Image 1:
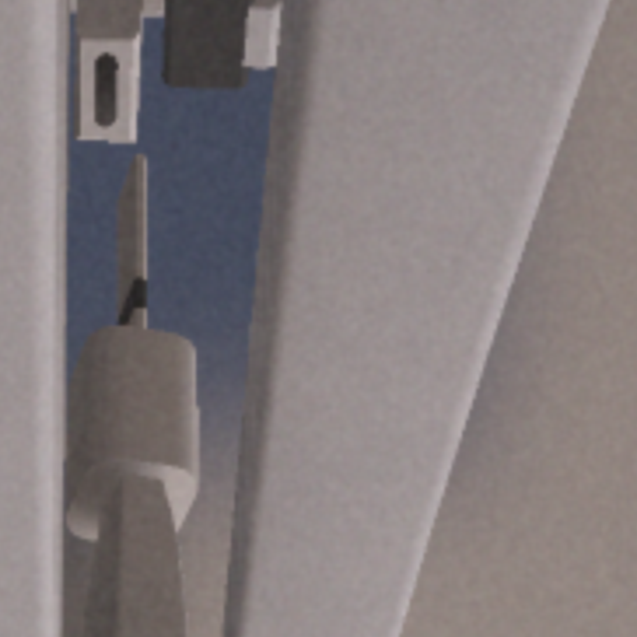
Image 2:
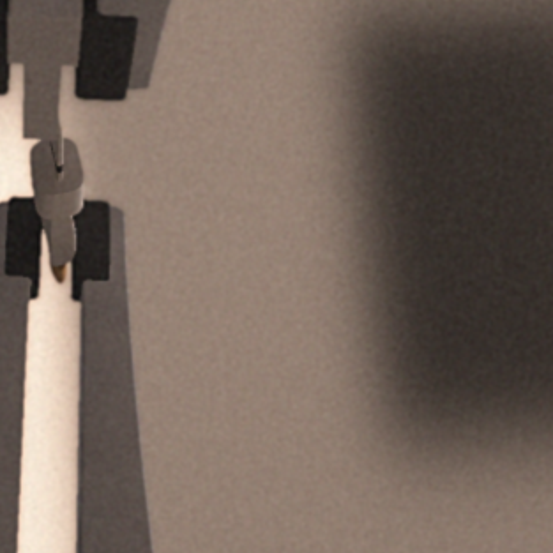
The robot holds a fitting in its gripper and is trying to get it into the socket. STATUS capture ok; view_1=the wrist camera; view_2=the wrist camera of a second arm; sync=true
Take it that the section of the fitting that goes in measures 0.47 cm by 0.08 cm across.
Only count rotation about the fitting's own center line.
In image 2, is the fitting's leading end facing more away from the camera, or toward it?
toward
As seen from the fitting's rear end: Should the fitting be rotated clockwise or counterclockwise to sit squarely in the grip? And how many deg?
counterclockwise, 14°
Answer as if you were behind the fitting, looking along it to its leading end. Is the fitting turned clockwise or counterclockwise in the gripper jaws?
clockwise
